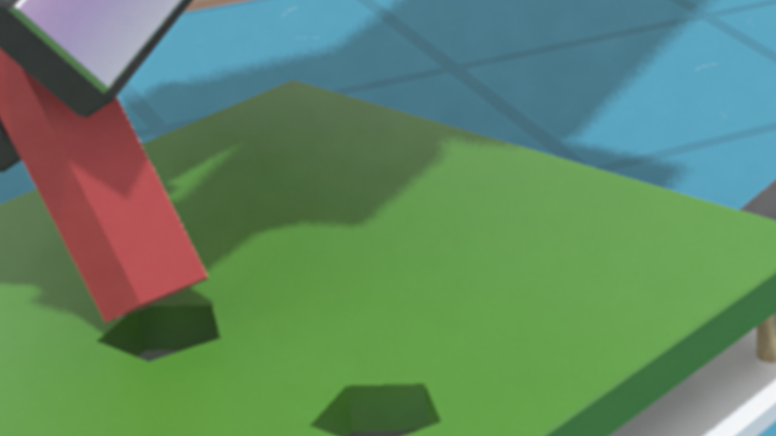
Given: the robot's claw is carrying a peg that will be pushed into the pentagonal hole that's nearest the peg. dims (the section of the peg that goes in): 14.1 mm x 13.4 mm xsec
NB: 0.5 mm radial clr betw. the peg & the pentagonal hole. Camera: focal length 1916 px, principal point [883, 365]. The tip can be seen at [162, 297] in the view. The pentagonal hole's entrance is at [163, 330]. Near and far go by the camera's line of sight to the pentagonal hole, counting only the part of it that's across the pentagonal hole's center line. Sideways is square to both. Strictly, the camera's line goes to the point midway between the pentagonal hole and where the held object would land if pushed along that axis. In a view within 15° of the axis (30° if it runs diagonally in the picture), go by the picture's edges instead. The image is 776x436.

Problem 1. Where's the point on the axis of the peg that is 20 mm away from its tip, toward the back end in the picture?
[88, 151]
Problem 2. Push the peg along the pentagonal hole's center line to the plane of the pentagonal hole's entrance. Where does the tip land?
[167, 326]
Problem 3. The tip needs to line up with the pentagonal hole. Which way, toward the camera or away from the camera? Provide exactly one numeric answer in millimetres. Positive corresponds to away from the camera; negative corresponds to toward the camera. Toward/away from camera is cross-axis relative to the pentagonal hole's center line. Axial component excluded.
-0.8
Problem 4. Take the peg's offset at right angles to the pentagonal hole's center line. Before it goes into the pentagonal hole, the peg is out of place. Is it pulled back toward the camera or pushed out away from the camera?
Pushed out
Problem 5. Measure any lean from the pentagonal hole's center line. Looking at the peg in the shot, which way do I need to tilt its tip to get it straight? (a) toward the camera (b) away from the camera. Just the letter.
b
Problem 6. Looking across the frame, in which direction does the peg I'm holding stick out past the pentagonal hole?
To the right.
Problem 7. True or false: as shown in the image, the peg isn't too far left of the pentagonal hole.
True
